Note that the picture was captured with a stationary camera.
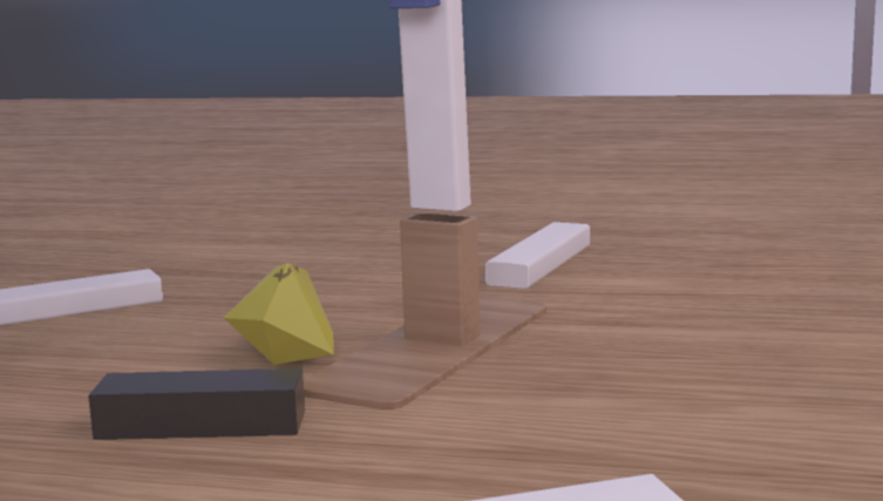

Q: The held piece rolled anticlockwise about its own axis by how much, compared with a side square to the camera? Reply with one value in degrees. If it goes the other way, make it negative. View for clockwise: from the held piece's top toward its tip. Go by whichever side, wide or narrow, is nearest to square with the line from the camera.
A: -28

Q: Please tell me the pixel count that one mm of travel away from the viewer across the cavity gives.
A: 0.6

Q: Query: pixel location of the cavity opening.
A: x=438, y=218

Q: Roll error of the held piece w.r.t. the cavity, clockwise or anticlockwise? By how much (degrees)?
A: 0°

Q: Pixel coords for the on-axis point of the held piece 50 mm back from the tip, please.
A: x=432, y=59

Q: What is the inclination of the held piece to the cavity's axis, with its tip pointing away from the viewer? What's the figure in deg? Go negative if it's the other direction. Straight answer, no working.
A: 3

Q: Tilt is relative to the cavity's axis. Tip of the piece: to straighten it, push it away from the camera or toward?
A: Toward

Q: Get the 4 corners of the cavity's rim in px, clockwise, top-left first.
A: x=405, y=219, x=420, y=213, x=472, y=216, x=457, y=223

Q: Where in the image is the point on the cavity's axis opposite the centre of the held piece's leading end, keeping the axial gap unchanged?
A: x=438, y=206

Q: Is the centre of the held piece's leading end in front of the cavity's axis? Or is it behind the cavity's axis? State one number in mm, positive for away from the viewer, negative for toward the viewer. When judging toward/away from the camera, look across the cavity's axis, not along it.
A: 0.0

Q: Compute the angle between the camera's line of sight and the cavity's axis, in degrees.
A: 78°

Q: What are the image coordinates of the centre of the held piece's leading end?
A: x=440, y=206

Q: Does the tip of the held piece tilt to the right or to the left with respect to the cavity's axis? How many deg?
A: right, 1°

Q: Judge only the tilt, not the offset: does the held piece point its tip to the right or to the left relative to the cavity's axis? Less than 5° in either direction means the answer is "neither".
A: neither

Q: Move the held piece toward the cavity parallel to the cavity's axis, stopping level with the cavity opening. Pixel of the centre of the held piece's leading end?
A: x=441, y=217
